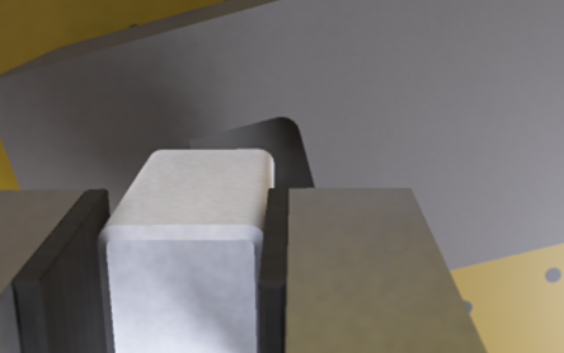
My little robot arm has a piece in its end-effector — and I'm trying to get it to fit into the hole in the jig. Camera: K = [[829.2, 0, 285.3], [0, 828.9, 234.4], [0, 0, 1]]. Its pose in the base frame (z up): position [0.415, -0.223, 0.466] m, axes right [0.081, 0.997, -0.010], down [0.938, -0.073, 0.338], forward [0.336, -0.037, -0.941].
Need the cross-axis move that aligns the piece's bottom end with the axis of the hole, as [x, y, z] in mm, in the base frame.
[0.6, 4.4, 0.0]

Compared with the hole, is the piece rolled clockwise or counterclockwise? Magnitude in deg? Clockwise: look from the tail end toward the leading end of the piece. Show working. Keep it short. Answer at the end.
Across its leading end, its midline runs from (161, 207) to (266, 206)
Matched to the hole, that would run from (163, 219) to (264, 194)
So it's rolled about 15° clockwise
So: 15° clockwise

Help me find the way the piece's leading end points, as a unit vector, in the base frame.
[0.00, 0.00, -1.00]

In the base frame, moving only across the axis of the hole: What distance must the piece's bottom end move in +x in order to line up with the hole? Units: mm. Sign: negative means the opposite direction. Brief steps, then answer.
Move right ≈ 4.4 mm, along [0.32, 0.95, 0.00]
Move away from the camera ≈ -0.9 mm, along [0.95, -0.32, 0.00]
x: 4.4 × 0.32 + -0.9 × 0.95 = 0.6 mm
So: 0.6

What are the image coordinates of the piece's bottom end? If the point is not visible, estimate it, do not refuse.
(213, 207)

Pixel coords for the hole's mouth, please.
(251, 186)

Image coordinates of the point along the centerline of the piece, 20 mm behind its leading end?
(196, 263)

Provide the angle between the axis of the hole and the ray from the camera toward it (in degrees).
17

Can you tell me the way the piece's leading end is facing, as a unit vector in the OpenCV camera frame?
[0.01, -0.34, 0.94]

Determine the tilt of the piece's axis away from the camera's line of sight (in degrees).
19

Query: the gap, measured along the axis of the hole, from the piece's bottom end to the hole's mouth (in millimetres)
10.0

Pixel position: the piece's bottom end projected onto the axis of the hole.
(247, 208)

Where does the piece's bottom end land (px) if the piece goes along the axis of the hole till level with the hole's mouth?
(220, 185)

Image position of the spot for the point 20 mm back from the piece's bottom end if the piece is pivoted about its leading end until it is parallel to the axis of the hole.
(196, 263)

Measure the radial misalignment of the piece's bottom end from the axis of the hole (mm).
4.5
